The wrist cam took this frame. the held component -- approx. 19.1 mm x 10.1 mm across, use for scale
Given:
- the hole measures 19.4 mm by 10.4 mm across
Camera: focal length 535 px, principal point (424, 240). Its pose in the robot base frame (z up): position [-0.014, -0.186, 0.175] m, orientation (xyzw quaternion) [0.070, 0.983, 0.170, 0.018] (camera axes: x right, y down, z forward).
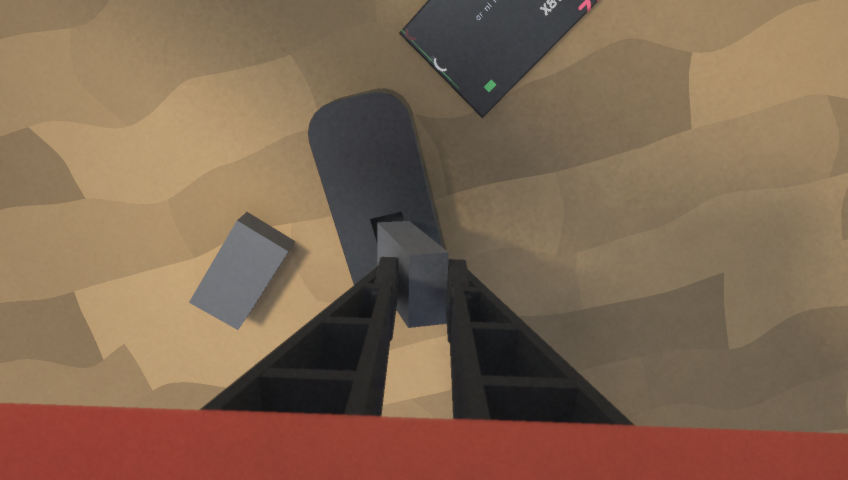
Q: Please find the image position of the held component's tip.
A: (393, 251)

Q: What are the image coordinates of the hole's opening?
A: (393, 243)

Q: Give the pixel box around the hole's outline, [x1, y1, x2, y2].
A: [369, 211, 416, 274]

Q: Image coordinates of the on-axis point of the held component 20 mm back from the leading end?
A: (410, 271)

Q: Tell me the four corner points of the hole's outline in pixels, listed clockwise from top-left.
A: (369, 218), (401, 211), (416, 267), (385, 274)

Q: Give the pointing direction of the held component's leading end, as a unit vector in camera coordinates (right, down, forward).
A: [-0.30, -0.25, 0.92]

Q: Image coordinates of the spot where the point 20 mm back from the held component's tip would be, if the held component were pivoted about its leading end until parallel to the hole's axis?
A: (388, 277)

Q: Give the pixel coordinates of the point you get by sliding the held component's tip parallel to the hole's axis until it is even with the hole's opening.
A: (394, 246)

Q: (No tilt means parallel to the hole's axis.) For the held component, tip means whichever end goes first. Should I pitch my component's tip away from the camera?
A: No.

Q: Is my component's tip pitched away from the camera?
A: Yes.

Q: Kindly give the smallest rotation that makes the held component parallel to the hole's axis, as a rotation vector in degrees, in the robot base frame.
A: [-2, 18, 0]

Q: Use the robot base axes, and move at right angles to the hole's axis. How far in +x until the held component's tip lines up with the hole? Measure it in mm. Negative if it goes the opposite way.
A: 0.0

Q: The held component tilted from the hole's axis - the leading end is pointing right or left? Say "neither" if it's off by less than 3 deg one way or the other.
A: left

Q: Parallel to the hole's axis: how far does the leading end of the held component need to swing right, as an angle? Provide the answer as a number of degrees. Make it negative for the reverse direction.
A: 17

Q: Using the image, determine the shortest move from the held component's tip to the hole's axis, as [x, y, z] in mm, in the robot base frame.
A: [0.0, -1.0, 0.0]

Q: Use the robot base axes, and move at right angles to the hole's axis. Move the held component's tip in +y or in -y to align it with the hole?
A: -y

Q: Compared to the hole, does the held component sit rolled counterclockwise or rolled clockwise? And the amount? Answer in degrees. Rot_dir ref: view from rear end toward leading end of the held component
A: 16 deg clockwise

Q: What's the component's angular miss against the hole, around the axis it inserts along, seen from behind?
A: 16 degrees clockwise
